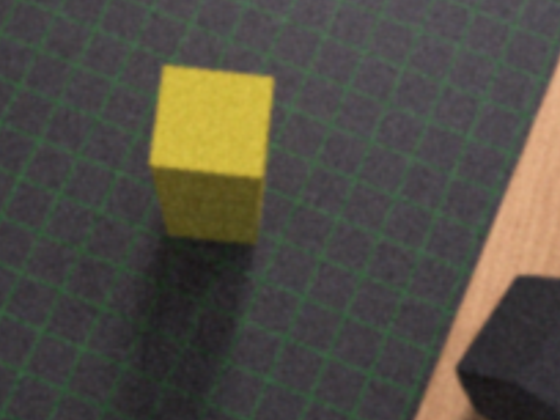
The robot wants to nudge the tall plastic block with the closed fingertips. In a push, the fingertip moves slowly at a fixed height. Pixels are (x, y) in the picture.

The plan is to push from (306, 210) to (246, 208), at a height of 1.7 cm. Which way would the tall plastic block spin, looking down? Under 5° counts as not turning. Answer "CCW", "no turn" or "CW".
CW

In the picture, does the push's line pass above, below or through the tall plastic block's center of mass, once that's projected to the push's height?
Below it

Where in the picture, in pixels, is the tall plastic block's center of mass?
(215, 164)

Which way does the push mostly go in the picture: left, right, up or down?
left
